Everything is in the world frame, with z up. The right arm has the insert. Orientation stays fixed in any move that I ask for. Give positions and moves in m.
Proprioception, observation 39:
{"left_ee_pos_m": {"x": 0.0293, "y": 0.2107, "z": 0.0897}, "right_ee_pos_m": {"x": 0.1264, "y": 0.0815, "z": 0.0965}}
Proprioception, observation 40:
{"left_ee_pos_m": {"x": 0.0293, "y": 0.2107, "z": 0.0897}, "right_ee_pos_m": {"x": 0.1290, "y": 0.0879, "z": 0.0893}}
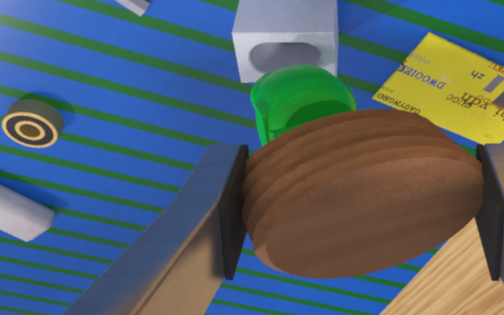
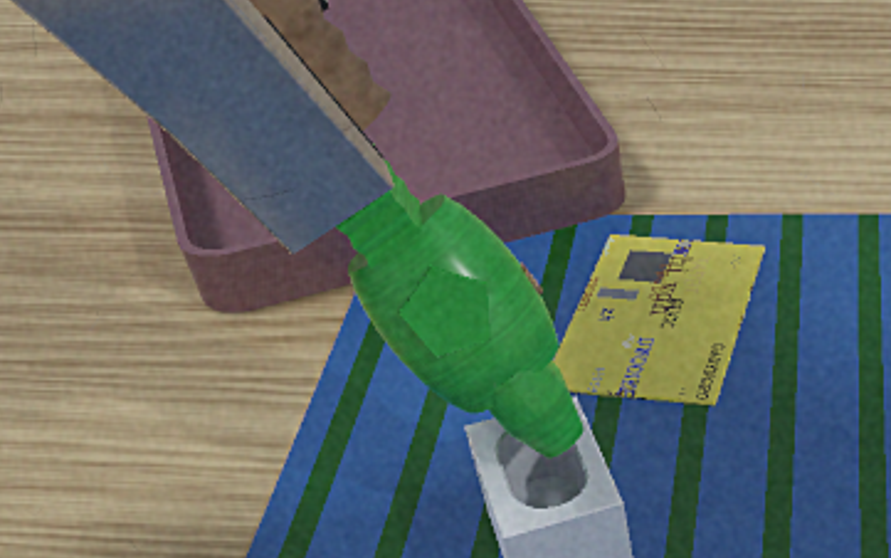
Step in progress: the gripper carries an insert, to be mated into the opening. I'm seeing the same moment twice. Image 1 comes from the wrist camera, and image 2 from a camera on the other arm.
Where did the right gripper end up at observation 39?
{"x": 0.1264, "y": 0.0815, "z": 0.0965}
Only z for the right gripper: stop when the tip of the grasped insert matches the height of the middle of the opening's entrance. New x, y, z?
{"x": 0.1290, "y": 0.0879, "z": 0.0830}
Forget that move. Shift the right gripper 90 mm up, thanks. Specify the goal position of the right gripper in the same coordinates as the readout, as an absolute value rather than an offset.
{"x": 0.1290, "y": 0.0879, "z": 0.1793}
